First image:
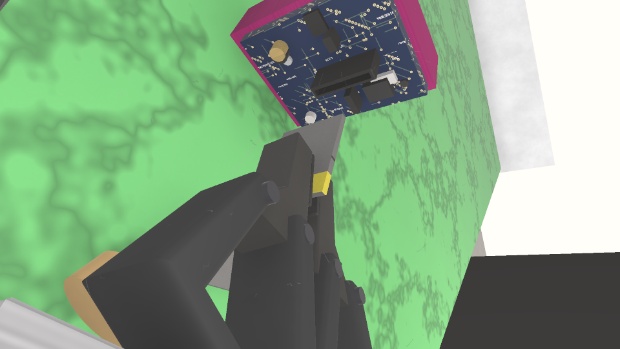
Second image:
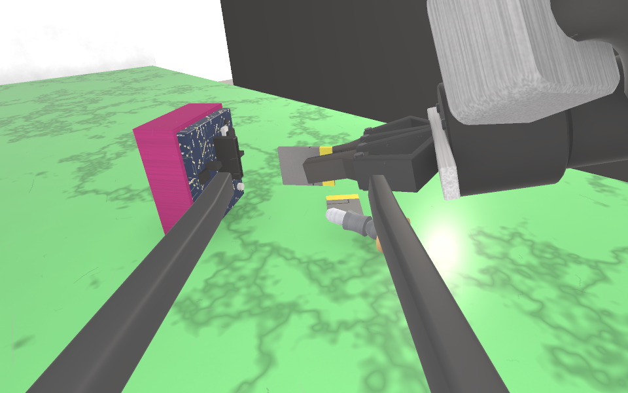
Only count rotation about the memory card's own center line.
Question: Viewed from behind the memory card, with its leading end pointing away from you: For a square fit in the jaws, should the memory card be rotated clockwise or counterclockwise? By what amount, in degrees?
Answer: 4 degrees clockwise
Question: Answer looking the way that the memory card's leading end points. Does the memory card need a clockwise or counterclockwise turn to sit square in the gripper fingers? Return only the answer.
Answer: Clockwise
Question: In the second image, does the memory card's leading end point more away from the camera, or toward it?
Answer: Away
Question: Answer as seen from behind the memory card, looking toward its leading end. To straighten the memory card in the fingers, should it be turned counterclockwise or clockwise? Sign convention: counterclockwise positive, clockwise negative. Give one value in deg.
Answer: -4
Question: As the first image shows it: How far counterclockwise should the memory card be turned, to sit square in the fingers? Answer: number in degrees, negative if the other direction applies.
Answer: -4
